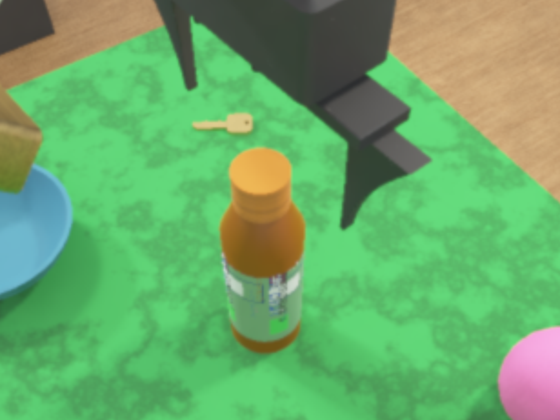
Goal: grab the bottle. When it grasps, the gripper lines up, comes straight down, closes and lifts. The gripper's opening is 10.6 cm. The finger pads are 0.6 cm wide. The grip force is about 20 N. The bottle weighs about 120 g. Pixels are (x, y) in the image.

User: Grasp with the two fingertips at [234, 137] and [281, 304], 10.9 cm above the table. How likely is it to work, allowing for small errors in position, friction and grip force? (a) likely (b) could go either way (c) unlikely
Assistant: b
